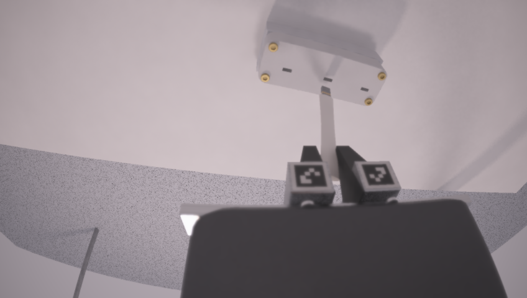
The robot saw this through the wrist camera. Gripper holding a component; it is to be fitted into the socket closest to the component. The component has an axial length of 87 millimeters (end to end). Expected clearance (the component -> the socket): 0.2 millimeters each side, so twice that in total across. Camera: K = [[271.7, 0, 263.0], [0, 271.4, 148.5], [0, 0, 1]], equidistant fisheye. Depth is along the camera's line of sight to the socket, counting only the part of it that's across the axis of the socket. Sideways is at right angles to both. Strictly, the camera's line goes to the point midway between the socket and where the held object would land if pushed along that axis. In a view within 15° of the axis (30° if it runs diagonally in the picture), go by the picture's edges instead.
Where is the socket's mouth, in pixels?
(327, 79)
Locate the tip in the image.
(325, 88)
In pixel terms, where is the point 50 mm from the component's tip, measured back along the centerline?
(328, 129)
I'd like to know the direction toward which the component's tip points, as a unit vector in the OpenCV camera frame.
[0.15, -0.67, 0.73]
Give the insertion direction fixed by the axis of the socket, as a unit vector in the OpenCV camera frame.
[0.01, -0.70, 0.71]
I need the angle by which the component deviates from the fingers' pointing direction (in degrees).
9.2°
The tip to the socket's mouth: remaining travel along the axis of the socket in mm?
6 mm
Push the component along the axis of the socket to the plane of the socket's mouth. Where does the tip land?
(324, 84)
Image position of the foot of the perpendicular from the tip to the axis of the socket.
(329, 83)
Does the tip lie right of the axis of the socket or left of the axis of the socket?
Left
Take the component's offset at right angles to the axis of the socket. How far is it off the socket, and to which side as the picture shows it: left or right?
4 mm to the left
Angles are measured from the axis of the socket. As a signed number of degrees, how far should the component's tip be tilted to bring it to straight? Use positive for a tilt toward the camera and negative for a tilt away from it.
+5.3°
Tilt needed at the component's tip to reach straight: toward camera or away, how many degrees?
Toward, 5.3°
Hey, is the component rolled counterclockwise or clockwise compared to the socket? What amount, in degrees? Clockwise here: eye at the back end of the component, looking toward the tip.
Hard to tell from this view: somewhere between 13.0° clockwise and 19.0° counterclockwise. A closer look or another angle would help.
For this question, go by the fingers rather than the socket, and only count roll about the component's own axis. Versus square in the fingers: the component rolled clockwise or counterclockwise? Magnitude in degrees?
Unclear from this view: somewhere between 23.0° clockwise and 8.0° counterclockwise. A closer look or another angle would help.
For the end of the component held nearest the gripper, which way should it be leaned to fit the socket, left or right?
right
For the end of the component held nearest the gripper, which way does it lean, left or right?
left
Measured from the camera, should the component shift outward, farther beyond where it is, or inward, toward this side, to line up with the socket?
Inward
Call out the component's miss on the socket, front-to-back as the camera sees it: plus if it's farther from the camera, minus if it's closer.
+3 mm
